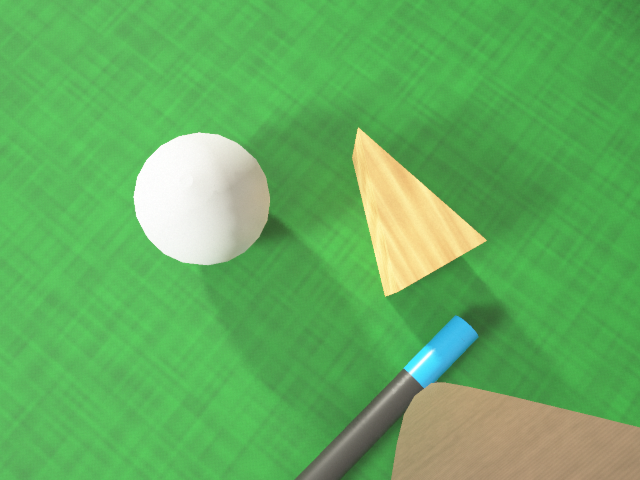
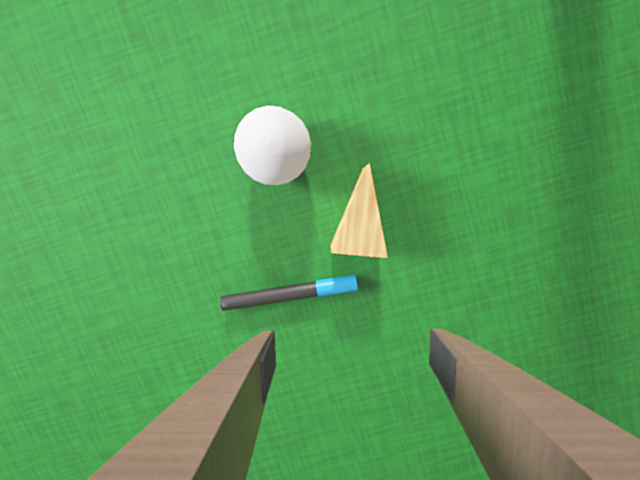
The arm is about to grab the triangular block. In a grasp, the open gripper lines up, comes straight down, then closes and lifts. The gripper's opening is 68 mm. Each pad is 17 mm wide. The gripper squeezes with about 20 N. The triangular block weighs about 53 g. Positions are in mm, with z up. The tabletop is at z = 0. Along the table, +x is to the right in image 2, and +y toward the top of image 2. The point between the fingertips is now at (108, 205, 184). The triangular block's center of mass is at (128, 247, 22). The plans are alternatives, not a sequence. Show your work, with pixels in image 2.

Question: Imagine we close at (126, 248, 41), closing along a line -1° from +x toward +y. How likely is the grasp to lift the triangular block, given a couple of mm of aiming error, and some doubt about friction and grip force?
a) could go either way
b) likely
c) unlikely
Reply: Open fingertips: (322, 223) and (399, 224)
Their height above the table: 41 mm
Way in: clear.
The fingers overlap it by 3 mm from their tips.
Width at the pads: 37 mm
Once gripped, the pads press on it about 15° from head-on.
Weight: about 53 g
Center of mass: (359, 223), 1 mm horizontally from the middle of where it's gripped
The pads can hold that.
Answer: b

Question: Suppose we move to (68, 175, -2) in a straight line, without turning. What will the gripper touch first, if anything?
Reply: Path of the gripper's tip: (352, 347) to (299, 289)
Height above the table: 184 mm to -2 mm
After 175 mm, a finger hits the marker at (335, 288).
Answer: The marker

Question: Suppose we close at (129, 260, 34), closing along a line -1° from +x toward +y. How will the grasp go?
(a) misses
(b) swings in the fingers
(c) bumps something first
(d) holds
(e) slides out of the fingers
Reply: Open fingertips: (325, 209) and (401, 210)
Their height above the table: 34 mm
Way in: clear.
The fingers overlap it by 10 mm from their tips.
Width at the pads: 29 mm
Once gripped, the pads press on it about 15° from head-on.
Weight: about 53 g
Center of mass: (359, 223), 13 mm horizontally from the middle of where it's gripped
The pads can hold that.
Answer: d
